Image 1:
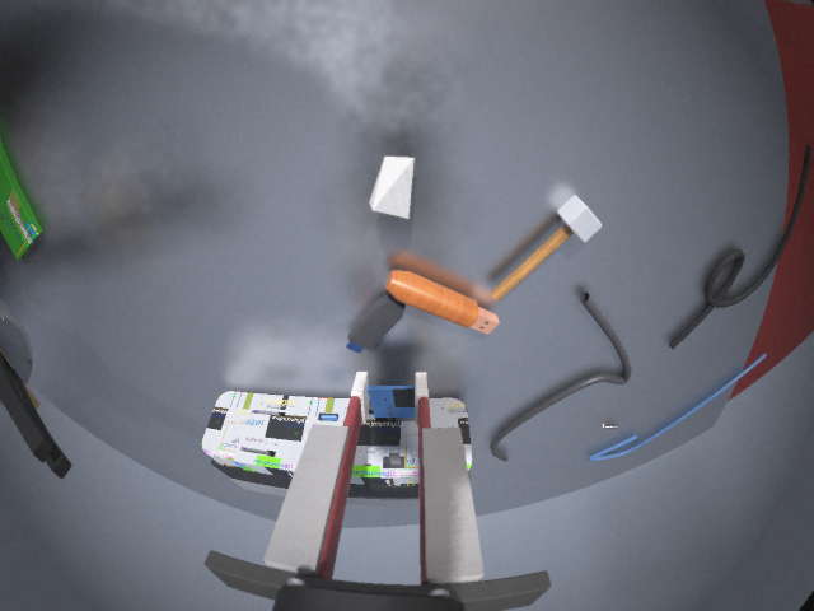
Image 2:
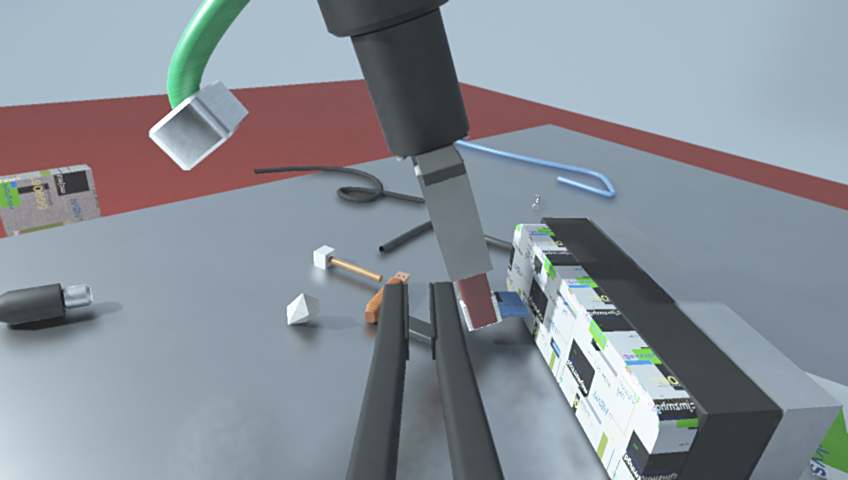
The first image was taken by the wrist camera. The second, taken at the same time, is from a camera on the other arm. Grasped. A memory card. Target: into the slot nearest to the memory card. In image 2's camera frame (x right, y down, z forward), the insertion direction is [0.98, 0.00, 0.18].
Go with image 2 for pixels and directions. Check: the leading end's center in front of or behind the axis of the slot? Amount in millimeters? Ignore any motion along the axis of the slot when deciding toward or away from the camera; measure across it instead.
in front, 0.2 mm
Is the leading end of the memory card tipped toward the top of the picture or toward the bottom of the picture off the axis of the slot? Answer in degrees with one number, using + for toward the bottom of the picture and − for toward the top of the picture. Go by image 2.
0
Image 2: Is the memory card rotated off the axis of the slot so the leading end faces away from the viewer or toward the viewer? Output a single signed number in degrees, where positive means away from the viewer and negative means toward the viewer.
0
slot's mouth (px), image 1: (395, 418)
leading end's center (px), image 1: (395, 416)
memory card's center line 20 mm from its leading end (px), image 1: (392, 399)
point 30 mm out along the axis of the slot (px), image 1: (391, 393)
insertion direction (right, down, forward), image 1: [0.06, 0.75, 0.65]
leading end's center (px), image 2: (522, 303)
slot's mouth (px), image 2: (529, 303)
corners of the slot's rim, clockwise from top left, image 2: (523, 291), (536, 313), (536, 317), (522, 294)
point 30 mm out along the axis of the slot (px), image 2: (482, 304)
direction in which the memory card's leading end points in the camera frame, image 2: [0.98, 0.01, 0.19]
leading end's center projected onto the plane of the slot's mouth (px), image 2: (529, 303)
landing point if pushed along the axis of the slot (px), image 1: (395, 419)
